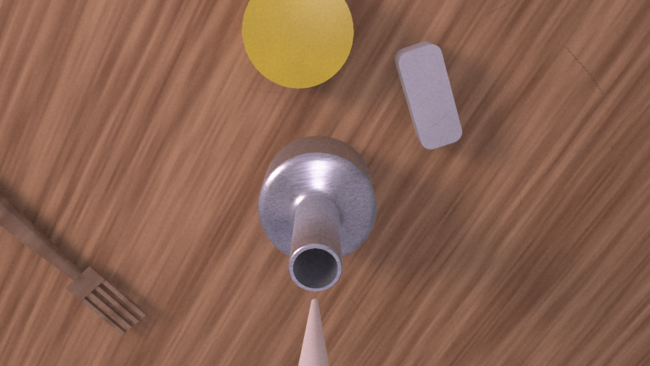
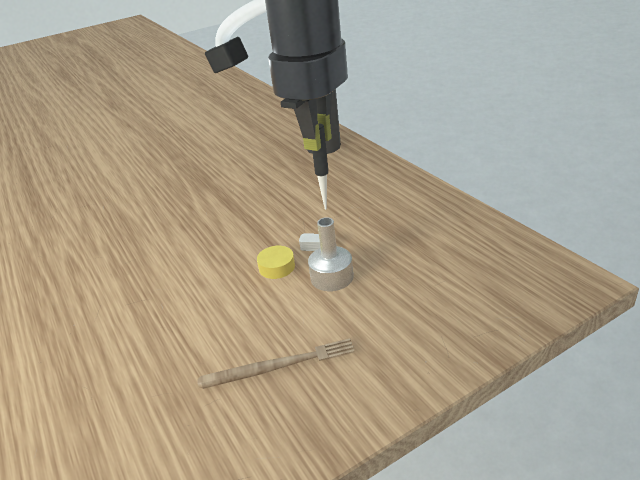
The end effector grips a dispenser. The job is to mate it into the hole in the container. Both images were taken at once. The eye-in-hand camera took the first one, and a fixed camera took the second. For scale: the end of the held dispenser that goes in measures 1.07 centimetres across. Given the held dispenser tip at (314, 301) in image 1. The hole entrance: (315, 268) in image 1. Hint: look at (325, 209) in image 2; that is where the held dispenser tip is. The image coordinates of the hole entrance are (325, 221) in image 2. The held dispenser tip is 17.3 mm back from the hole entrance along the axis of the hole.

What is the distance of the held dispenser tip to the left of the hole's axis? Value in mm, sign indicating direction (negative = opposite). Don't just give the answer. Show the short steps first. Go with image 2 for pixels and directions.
Tip at (325, 209), hole at (325, 221)
Gap along the axis ≈ 17.3 mm
Pushed straight in, it lands at (327, 222)
Its miss has a component of 1.8 px to the right
Scale that way ≈ 0.89 px/mm
Offset = 1.8 / 0.89 = 2.0 mm
Answer: -2.0
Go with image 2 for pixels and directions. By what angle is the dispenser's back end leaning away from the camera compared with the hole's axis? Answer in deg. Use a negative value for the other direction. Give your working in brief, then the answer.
If it were straight, the dispenser would be seen about 58° from end-on
It's seen about 58° from end-on
Its back end leans 58 - 58 = 0°
Answer: 0
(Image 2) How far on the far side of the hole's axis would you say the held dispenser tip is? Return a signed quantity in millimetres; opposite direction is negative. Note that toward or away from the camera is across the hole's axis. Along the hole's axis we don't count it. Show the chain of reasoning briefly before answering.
Image 2: tip at (325, 209), hole at (325, 221)
Image 1: tip at (314, 301), hole at (315, 268)
Let g be the gap along the axis, d the offset away from image 2's camera, and s the offset to the right in image 2
s ≈ 2.0 mm
In image 2 it looks 13.8 mm out along the axis: 0.84 g + 0.55 d = 13.8
In image 1 it looks 0.1 mm across the axis (right is positive): 0.83 d + 0.55 s = 0.1
Solving: g = 17.2 mm, d = -1.2 mm
Answer: -1.2
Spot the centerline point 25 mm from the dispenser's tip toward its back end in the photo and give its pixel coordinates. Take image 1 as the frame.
(314, 351)
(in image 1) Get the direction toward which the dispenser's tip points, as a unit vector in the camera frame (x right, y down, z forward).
[-0.01, -0.34, 0.94]
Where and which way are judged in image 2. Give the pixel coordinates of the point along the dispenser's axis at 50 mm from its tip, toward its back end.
(321, 169)
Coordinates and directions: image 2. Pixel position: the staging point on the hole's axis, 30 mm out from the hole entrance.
(322, 199)
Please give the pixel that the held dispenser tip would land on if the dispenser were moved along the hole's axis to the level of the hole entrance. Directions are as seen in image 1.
(315, 274)
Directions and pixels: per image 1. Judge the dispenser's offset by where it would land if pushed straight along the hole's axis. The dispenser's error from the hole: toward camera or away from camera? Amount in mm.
Away from camera, 2.4 mm.
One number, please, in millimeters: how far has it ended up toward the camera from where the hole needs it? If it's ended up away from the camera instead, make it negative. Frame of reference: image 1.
-2.4 mm
